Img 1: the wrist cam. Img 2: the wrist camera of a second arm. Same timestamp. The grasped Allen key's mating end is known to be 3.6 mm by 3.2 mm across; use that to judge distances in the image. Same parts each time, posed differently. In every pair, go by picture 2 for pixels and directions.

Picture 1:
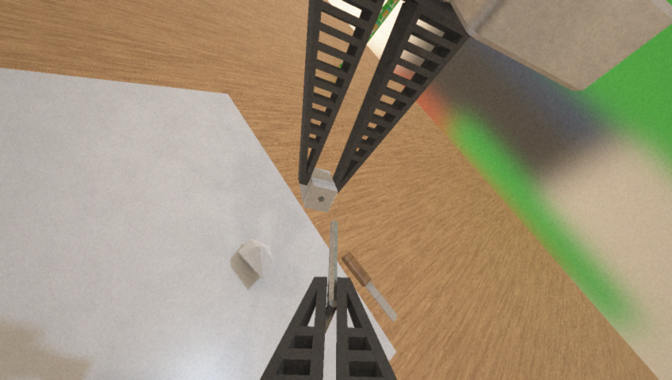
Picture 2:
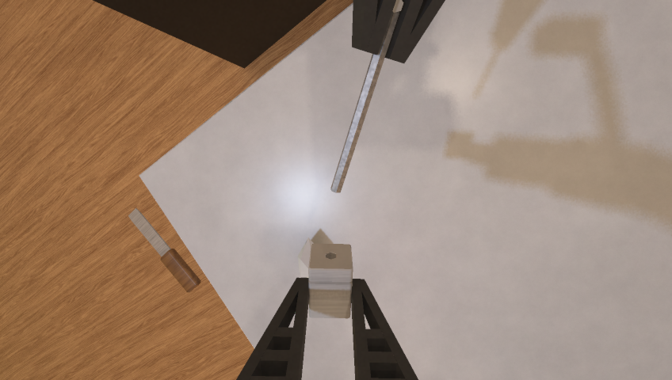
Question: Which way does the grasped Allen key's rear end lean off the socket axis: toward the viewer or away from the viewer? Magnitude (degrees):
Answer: 1 degree toward
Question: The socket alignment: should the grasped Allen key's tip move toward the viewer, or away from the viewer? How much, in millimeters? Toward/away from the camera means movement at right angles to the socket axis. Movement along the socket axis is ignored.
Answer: 6 mm away

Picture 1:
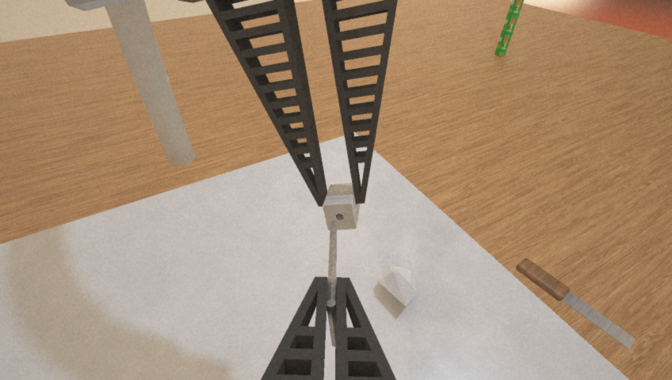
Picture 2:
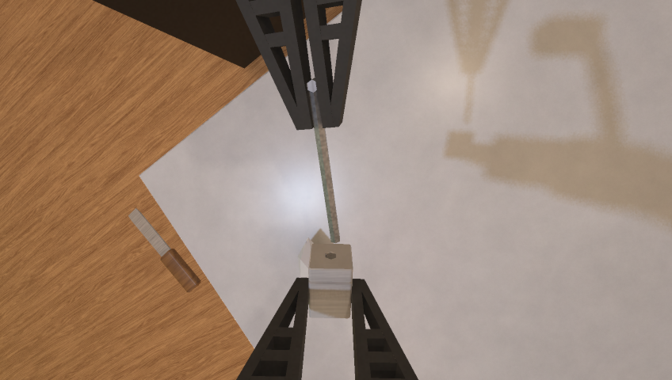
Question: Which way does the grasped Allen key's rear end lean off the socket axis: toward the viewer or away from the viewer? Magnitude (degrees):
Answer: 0 degrees
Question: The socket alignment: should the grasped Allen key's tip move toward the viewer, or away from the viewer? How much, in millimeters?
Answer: 2 mm away

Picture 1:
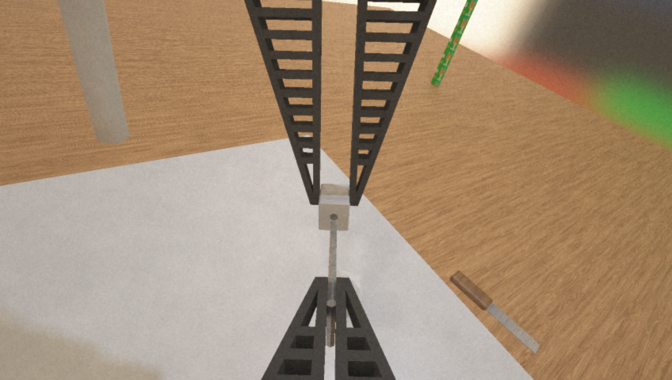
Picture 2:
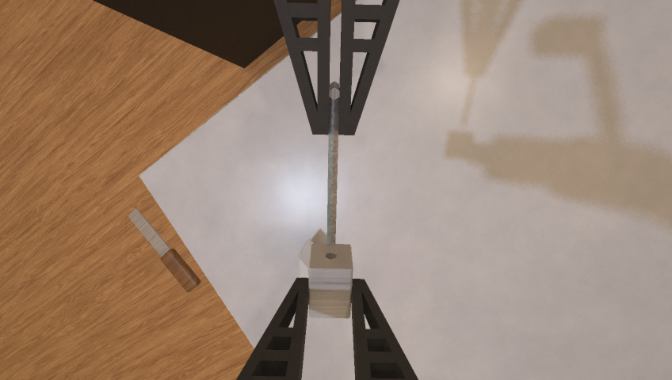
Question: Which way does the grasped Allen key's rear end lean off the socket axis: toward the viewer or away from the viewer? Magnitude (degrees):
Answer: 0 degrees
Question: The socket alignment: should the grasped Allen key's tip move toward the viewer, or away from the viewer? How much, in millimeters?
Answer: 0 mm

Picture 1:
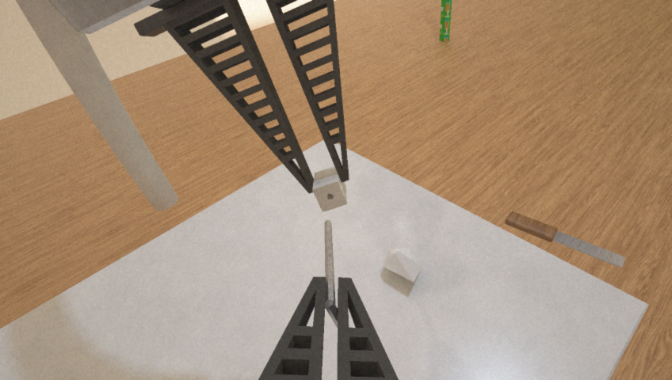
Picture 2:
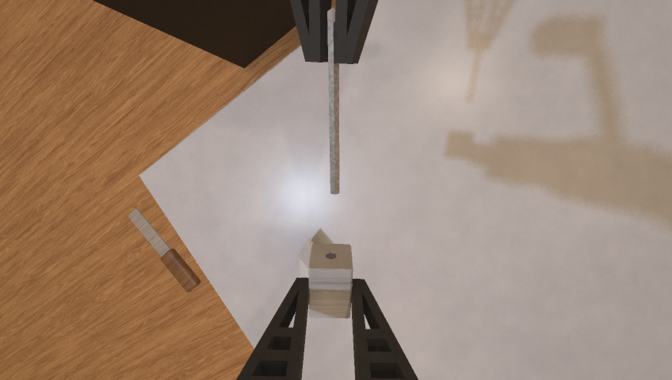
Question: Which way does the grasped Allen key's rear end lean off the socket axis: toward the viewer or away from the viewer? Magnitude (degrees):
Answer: 1 degree away
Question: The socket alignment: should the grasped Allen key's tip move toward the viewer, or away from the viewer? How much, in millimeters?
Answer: 1 mm toward
